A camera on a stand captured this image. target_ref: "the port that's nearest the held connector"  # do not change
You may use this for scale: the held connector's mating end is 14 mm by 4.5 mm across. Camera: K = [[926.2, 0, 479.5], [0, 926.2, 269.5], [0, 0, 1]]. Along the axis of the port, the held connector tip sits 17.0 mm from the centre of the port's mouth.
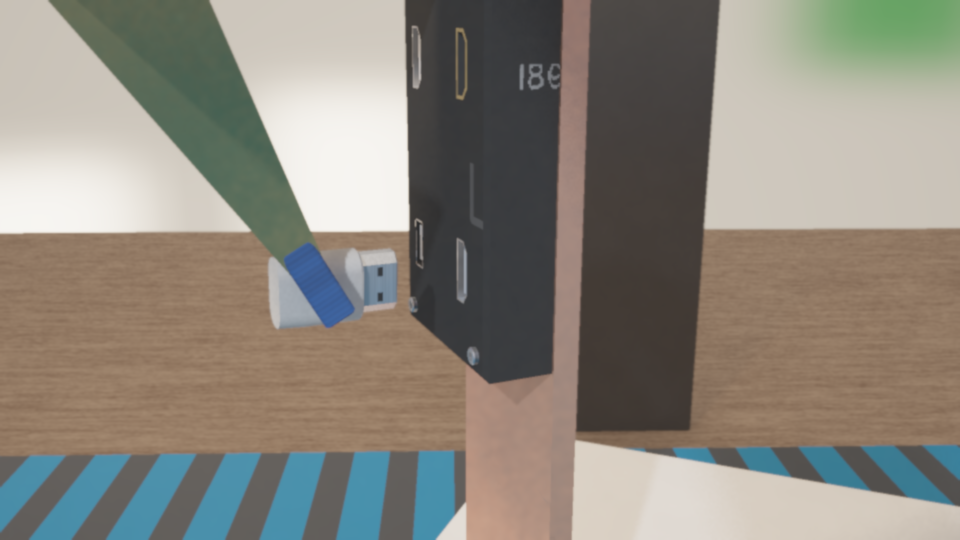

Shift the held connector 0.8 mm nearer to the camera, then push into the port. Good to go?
Not yet. Swing the held connector's tail end 2° further from the camera, pivoting on its tip. Roll it 3° anticlockwise, as seen from its tail end. Then make that move, and push it straight in.
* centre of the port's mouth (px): x=462, y=271
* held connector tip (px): x=394, y=279
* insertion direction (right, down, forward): [0.92, -0.11, 0.38]
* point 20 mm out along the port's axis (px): x=382, y=281
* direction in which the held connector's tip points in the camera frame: [0.90, -0.10, 0.42]
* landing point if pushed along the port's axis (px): x=460, y=271
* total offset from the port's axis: 0.8 mm
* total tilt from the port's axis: 2°
